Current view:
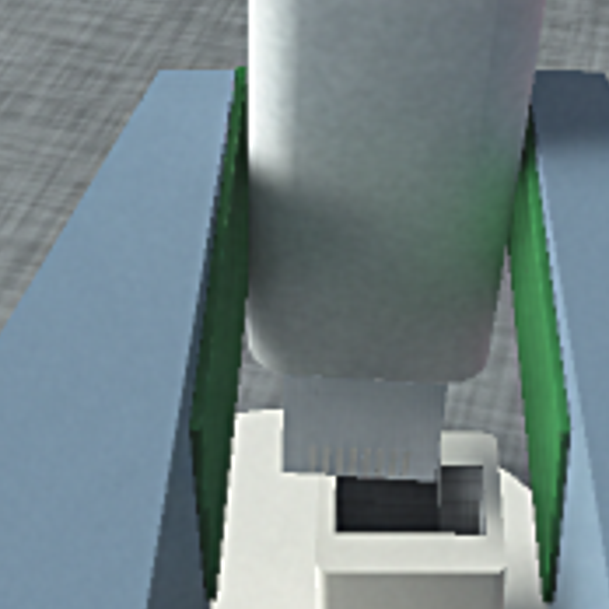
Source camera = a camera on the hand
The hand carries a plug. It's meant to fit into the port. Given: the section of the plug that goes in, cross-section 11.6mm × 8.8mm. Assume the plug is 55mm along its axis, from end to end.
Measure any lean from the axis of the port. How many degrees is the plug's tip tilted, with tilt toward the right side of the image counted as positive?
-3°

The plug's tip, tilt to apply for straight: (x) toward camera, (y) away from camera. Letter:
x

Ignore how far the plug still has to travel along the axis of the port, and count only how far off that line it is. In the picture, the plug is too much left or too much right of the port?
Too much left

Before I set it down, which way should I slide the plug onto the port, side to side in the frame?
Right

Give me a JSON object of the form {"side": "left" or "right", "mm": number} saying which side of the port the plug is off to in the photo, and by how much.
{"side": "left", "mm": 3.9}
